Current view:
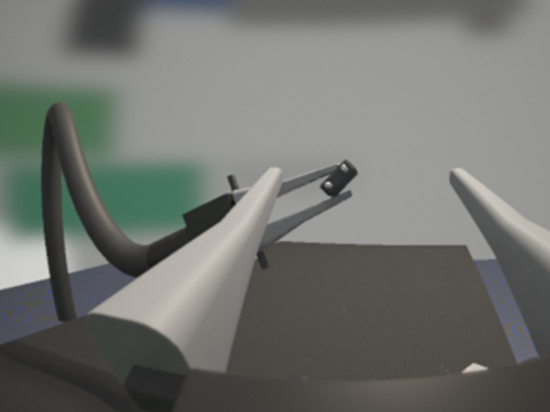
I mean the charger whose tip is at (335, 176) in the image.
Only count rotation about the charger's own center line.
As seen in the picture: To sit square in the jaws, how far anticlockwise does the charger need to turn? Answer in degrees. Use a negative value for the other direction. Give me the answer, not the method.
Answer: -23
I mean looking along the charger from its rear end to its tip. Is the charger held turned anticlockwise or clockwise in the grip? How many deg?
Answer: clockwise, 23°
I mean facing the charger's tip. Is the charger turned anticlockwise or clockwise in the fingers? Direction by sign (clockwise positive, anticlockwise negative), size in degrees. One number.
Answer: -23
